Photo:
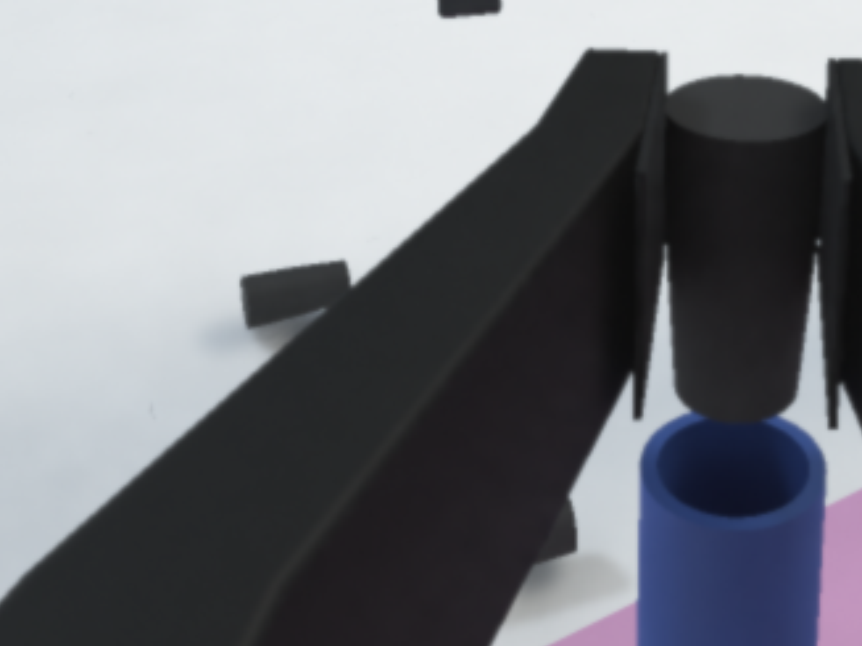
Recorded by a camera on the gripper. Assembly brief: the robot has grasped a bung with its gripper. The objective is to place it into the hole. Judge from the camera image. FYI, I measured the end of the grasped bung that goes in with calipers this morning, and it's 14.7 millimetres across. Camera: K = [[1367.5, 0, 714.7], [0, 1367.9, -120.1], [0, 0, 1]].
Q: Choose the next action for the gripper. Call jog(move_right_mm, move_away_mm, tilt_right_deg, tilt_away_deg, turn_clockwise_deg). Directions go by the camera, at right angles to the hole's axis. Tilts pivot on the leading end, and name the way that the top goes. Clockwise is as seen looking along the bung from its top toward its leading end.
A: jog(0.0, 0.1, 0, 0, 0)
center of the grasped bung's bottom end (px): (736, 384)
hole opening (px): (733, 464)
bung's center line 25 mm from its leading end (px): (744, 153)
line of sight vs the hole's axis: 53 degrees
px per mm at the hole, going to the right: 9.9
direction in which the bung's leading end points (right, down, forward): [-0.03, 0.97, 0.24]
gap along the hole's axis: 9.3 mm
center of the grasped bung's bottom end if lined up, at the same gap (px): (736, 384)
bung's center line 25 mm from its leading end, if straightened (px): (744, 153)
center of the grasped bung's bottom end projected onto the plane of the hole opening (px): (733, 465)
